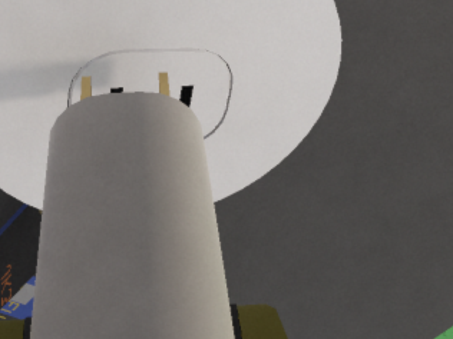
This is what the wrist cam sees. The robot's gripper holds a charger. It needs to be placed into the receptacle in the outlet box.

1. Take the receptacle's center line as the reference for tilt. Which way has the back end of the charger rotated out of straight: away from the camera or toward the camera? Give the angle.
Toward the camera, 5°
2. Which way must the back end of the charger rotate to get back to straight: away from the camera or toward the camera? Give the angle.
Away from the camera, 5°
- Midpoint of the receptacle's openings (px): (150, 101)
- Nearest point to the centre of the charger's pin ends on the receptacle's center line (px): (154, 118)
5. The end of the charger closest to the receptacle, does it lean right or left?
It leans right.
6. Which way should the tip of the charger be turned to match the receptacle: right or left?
Left
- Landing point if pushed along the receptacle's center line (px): (121, 71)
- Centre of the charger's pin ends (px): (125, 88)
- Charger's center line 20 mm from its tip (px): (127, 173)
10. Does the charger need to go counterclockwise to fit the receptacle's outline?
No
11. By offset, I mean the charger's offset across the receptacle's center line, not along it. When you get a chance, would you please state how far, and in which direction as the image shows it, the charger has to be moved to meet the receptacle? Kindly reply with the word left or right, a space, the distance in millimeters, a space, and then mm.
right 3.6 mm
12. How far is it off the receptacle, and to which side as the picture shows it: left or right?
3.6 mm to the left
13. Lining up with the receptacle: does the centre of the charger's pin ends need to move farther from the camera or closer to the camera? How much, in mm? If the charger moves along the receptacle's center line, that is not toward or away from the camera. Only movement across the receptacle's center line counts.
8.4 mm farther
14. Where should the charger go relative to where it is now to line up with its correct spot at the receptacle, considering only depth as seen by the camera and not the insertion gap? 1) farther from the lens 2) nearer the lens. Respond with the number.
1
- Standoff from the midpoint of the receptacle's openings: 4.2 mm
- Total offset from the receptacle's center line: 9.1 mm
